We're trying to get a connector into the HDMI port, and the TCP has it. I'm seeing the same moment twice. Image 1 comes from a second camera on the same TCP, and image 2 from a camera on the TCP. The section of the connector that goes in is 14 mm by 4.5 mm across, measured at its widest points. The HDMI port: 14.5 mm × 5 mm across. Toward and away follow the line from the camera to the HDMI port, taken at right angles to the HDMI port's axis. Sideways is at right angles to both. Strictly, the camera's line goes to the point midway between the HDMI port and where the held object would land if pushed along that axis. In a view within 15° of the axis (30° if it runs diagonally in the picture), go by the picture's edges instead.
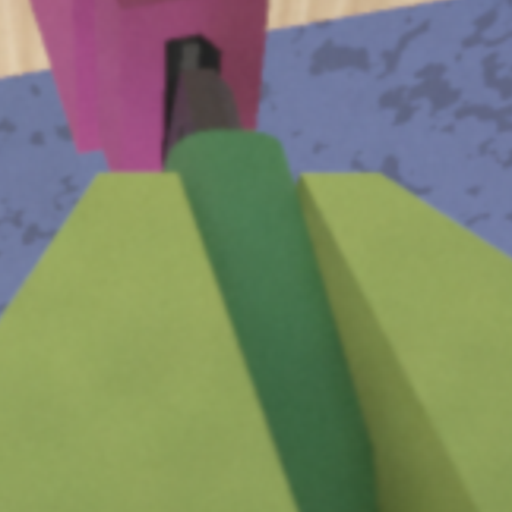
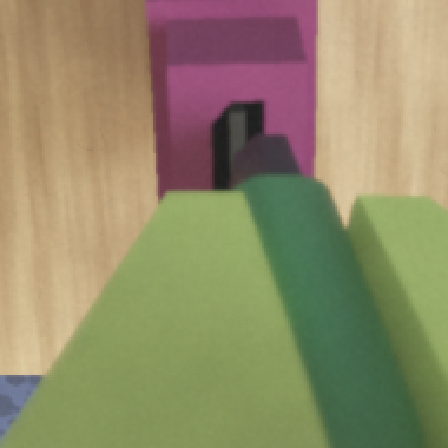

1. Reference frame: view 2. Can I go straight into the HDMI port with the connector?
No. Tilt the connector's back end 7° to the left, pivoting on its tip. Twist it 7° anticlockwise, as seen from its back end. Move the connector 1.0 mm to the left. Then push it straight in.
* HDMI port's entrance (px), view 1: (190, 101)
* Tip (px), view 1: (194, 134)
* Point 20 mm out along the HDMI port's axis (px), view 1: (262, 264)
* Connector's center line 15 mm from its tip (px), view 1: (223, 262)
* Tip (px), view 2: (251, 200)
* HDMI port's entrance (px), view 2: (238, 169)
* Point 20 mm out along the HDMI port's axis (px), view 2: (247, 301)
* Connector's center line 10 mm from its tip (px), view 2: (272, 266)
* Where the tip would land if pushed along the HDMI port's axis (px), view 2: (249, 173)
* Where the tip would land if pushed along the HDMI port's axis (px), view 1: (179, 99)

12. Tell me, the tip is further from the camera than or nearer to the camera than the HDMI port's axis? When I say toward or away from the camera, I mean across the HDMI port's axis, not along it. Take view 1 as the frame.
Nearer
